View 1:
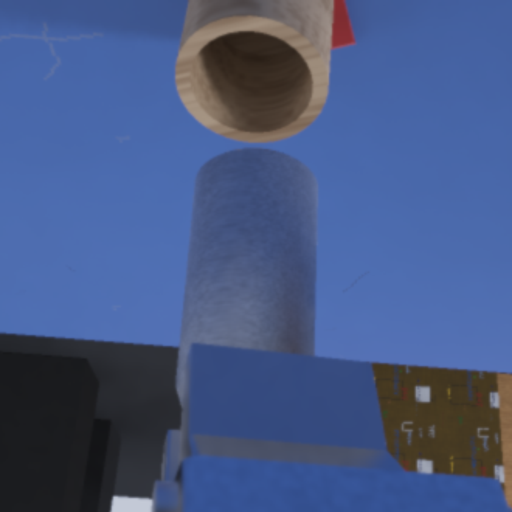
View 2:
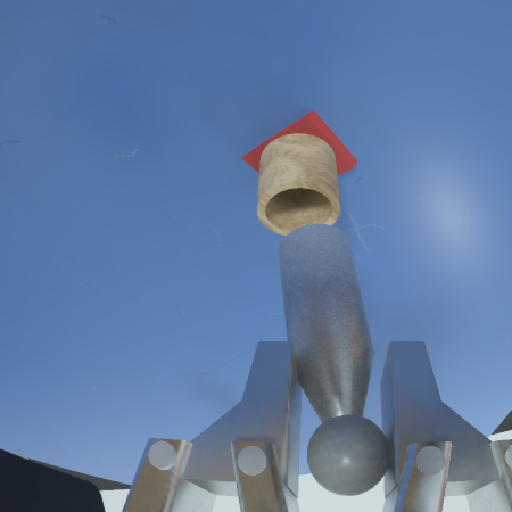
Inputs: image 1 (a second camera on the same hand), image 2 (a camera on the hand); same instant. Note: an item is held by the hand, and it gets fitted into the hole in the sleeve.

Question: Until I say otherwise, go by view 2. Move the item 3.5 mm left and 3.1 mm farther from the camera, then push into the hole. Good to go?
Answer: Not yet. Tilt the item's tail end 4.6° left and 3.7° farther from the camera, pivoting on its leading end. Then make that move, and guide it straight in.
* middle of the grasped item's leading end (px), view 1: (256,185)
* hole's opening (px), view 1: (251,86)
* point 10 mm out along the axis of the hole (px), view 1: (244,138)
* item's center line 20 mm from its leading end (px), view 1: (249,315)
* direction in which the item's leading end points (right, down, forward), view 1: [0.05, -0.94, 0.33]
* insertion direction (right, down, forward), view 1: [0.09, -0.90, 0.42]
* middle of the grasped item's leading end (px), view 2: (314,247)
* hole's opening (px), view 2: (298,211)
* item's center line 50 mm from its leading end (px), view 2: (348,456)
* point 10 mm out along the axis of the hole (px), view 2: (299,240)
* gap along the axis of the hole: 14.6 mm
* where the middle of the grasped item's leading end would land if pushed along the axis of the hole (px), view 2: (311,202)
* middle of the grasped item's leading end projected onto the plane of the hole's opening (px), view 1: (265,109)
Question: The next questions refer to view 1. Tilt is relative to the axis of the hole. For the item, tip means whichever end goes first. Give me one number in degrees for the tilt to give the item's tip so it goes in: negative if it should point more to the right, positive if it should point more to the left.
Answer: -2.9°
